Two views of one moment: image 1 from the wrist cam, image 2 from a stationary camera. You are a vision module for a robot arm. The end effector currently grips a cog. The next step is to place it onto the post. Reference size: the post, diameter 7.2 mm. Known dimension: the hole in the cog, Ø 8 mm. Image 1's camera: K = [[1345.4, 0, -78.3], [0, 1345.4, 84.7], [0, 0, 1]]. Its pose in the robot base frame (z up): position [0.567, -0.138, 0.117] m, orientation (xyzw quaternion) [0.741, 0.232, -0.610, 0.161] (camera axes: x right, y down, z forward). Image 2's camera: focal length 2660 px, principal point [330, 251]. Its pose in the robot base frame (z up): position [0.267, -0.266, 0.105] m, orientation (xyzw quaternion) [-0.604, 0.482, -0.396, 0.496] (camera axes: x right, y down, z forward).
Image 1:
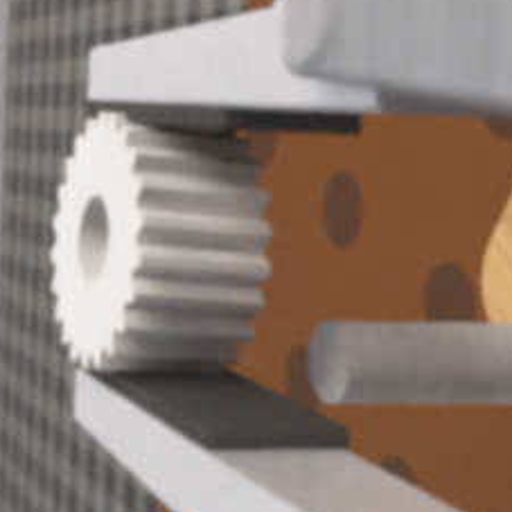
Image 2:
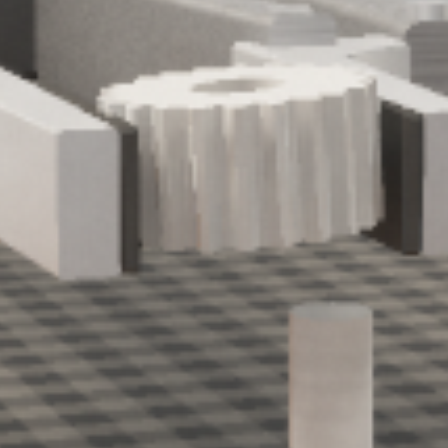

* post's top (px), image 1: [328, 362]
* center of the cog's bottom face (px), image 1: [212, 249]
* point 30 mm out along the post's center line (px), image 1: [3, 361]
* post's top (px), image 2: [331, 311]
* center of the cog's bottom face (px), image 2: [247, 222]
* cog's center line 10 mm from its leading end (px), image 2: [238, 103]
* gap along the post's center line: 9 mm
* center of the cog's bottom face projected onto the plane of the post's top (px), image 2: [247, 331]
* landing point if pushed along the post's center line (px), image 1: [305, 251]

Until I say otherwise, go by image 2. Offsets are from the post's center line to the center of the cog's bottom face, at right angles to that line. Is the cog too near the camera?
Yes

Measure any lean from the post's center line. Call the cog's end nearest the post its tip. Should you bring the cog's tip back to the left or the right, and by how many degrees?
The left, 3.5°

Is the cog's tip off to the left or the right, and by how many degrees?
The right, 3.5°

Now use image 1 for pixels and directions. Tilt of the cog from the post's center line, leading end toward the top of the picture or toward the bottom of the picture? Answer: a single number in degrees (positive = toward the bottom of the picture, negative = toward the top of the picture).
+3.5

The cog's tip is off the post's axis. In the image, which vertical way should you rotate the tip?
Up
